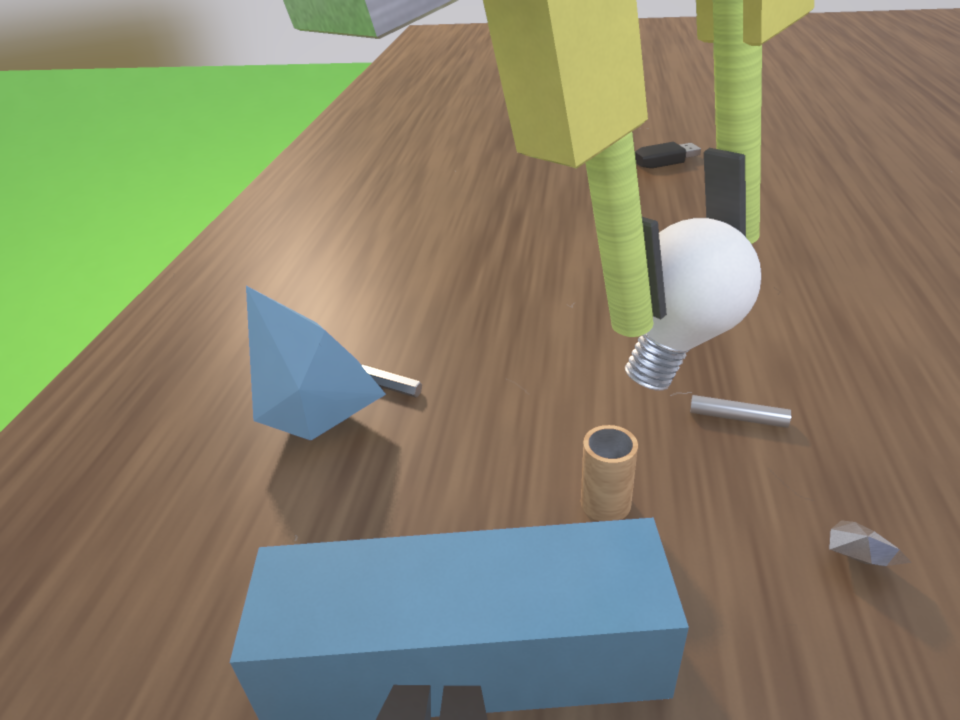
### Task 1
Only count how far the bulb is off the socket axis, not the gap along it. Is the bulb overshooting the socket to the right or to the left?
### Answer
right

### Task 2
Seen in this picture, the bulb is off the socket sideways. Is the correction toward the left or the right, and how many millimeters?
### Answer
Toward the left, 7.7 mm

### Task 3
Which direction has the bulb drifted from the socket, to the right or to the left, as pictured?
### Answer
It has drifted to the right.

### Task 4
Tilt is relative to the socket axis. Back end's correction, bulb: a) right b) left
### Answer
b

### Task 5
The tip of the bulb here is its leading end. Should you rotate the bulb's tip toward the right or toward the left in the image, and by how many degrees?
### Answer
Toward the right, 18°

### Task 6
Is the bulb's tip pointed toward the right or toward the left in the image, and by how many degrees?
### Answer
Toward the left, 18°

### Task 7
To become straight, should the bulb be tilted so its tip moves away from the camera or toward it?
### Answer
It should be tilted so its tip moves away from the camera.

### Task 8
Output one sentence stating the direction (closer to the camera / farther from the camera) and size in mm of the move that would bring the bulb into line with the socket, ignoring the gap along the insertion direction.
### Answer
Move it 11.3 mm farther from the camera.
